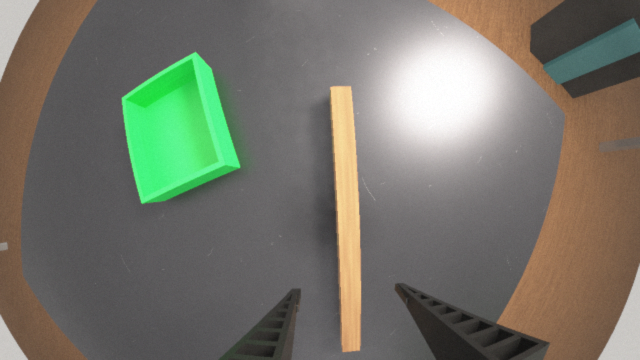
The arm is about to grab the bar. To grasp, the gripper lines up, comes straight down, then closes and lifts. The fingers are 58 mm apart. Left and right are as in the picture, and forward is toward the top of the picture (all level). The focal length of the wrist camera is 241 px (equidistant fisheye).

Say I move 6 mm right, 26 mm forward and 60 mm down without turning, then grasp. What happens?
It's held firmly, and lifts cleanly.

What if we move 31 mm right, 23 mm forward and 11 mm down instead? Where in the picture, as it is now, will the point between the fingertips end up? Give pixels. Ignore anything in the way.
(394, 247)

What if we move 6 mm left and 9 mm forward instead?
(339, 277)

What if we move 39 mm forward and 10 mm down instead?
(348, 225)

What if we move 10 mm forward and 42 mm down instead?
(342, 255)
